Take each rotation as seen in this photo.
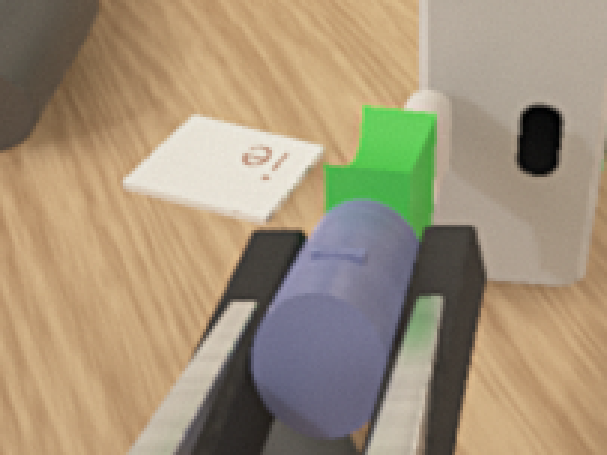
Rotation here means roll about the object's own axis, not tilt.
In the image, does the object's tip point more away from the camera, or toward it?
away
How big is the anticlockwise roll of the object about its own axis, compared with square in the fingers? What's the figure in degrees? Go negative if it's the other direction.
-10
